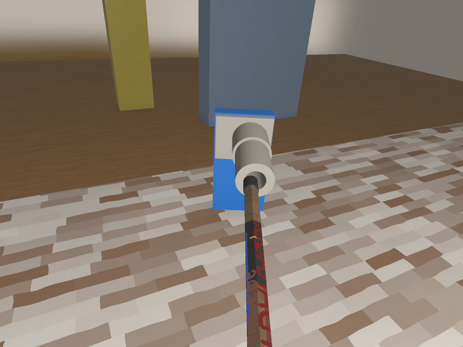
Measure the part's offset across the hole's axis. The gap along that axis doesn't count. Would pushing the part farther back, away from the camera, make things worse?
No

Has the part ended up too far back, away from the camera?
No

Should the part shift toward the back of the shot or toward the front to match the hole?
Toward the back

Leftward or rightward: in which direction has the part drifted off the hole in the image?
Leftward

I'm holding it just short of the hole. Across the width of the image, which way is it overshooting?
To the left.
